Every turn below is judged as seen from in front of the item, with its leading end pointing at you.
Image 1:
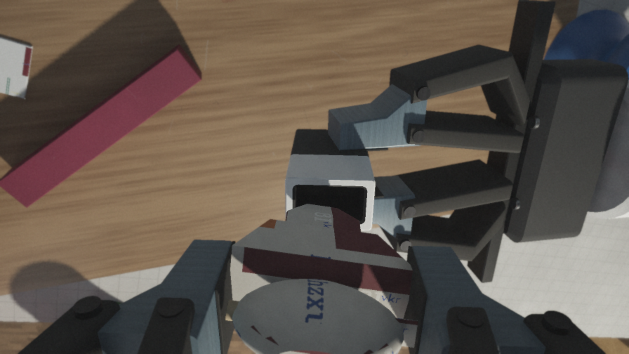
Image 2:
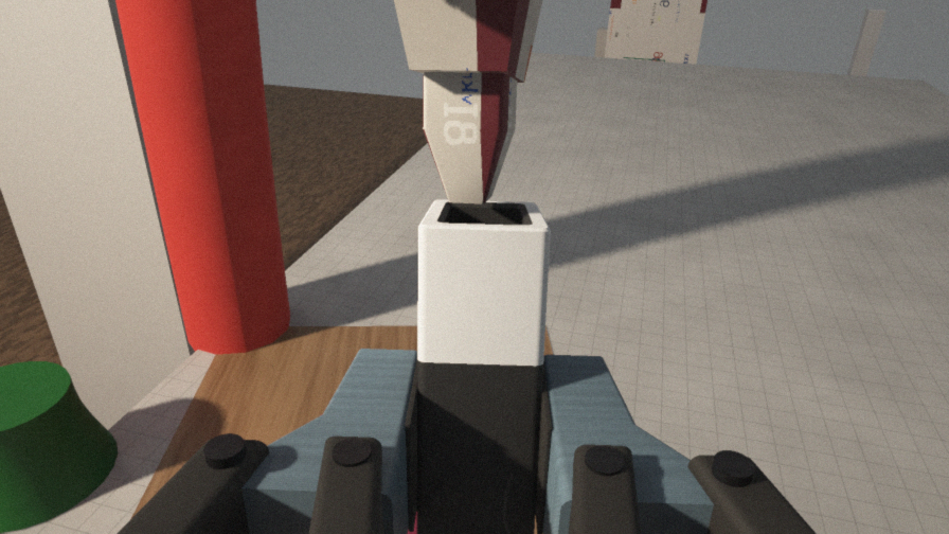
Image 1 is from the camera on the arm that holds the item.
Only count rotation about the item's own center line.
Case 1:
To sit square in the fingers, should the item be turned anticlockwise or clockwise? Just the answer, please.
Clockwise
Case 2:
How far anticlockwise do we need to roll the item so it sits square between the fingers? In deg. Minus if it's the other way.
-8
